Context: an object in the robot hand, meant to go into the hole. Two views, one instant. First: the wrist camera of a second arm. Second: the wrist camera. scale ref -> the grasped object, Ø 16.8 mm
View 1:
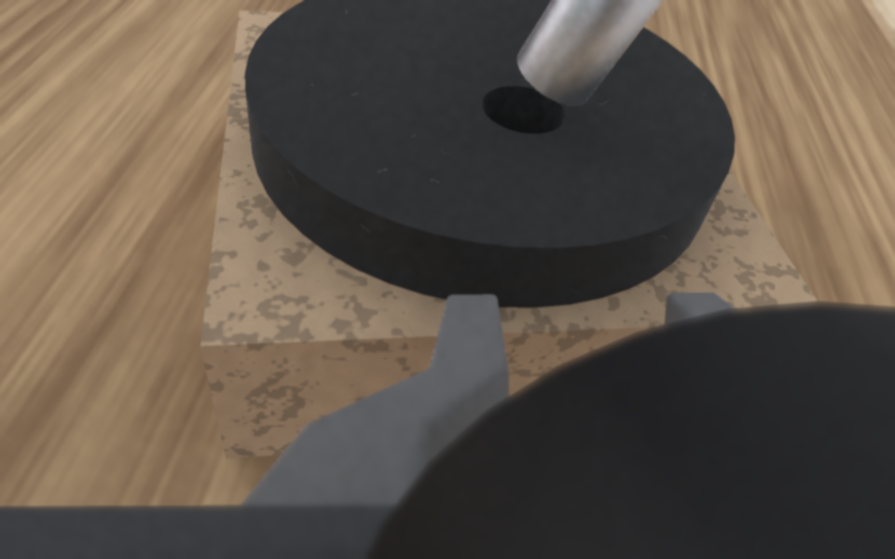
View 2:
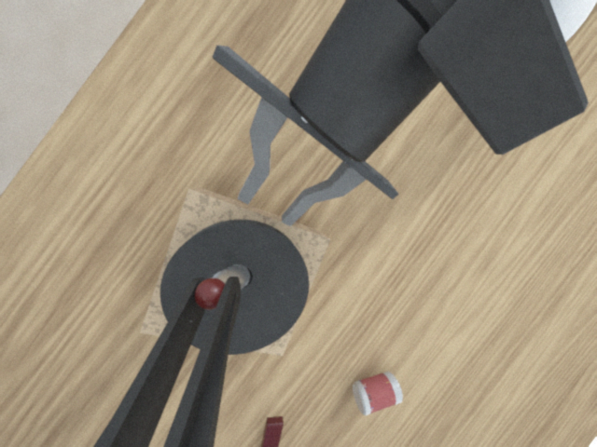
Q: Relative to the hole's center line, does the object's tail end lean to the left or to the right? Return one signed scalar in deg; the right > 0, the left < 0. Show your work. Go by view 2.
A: Leading end at (238, 276)
30 mm back along its center line: (220, 287)
If it were straight, that would be at (234, 298)
The difference has a component of 15.2 px to the left
At about 1.87 px/mm, that's 15.2 / 1.87 = 8.1 mm
Its tail end leans asin(8.1 / 30) = 16° that way, so its leading end points to the right
So: -16
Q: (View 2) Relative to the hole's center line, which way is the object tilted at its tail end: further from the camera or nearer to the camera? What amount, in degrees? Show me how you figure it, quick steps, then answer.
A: Leading end at (238, 276)
30 mm back along its center line: (220, 287)
If it were straight, that would be at (234, 298)
The difference has a component of 9.1 px nearer to the camera
At about 1.67 px/mm, that's 9.1 / 1.67 = 5.4 mm
Its tail end leans asin(5.4 / 30) = 10° that way, so its leading end points further from the camera
So: Nearer, 10 degrees
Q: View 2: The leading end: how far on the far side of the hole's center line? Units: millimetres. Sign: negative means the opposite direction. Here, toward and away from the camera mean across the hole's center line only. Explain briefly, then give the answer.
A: View 2: leading end at (238, 276), hole at (240, 277)
View 1: leading end at (552, 77), hole at (523, 108)
Let g be the gap along the axis, d the offset away from view 2's camera, and s the offset to the right in view 2
s ≈ -1.6 mm
In view 2 it looks -0.7 mm out along the axis: 0.42 g + 0.91 d + 0.01 s = -0.7
In view 1 it looks 7.0 mm out along the axis: 0.85 g + 0.45 d - 0.27 s = 7.0
Solving: g = 10.8 mm, d = -5.7 mm
So: -5.7
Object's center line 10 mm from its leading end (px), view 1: (580, 37)
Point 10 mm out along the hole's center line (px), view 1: (533, 67)
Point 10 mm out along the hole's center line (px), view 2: (239, 283)
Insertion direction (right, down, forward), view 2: [-0.23, -0.18, 0.96]
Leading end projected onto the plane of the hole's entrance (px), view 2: (239, 270)
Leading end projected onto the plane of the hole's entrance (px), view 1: (541, 122)
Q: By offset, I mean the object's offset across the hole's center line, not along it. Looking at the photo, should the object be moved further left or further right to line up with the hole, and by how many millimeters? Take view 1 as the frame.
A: Further left, 4.3 mm
